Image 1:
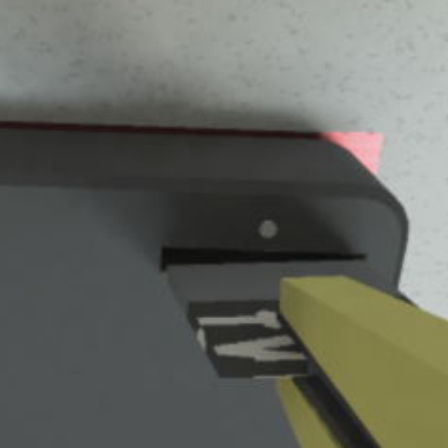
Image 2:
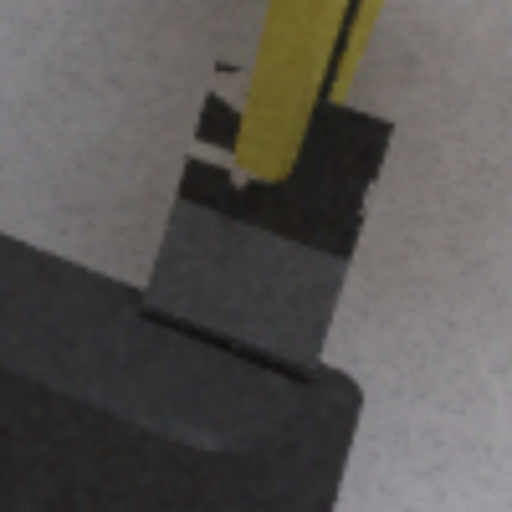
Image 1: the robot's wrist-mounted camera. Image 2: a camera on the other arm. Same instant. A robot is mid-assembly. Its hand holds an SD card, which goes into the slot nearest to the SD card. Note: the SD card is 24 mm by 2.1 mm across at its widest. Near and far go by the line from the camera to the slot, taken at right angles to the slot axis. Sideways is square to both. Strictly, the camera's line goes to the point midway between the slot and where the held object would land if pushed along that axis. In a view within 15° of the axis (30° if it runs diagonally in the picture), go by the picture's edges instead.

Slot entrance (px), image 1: [262, 263]
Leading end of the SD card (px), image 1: [264, 270]
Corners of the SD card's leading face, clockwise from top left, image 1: [166, 265], [363, 259], [362, 275], [166, 281]
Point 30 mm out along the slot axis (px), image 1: [329, 379]
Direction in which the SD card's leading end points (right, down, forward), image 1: [0.03, -0.29, 0.96]
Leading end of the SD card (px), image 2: [228, 335]
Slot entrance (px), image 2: [226, 347]
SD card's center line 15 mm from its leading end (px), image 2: [264, 222]
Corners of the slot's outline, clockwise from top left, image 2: [137, 315], [150, 312], [318, 380], [306, 385]
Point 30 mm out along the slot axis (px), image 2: [285, 120]
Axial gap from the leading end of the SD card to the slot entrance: 1.6 mm
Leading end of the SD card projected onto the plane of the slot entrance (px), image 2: [225, 348]
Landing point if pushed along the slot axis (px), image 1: [261, 265]
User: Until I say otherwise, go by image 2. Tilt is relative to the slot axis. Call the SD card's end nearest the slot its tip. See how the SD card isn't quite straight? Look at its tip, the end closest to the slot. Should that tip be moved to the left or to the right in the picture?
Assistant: Right
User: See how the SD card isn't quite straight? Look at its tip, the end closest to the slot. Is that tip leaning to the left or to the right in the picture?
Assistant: Left
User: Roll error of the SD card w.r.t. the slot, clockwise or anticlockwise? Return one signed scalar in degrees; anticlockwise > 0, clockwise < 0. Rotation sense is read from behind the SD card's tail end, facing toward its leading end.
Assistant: 4
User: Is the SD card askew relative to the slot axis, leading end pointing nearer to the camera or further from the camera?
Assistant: Nearer
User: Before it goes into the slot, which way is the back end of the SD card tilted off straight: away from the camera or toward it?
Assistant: The back end is tilted 6° away from the camera.
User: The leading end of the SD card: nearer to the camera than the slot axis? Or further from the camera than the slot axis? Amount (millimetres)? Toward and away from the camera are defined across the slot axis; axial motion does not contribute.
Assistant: 0.2 mm nearer
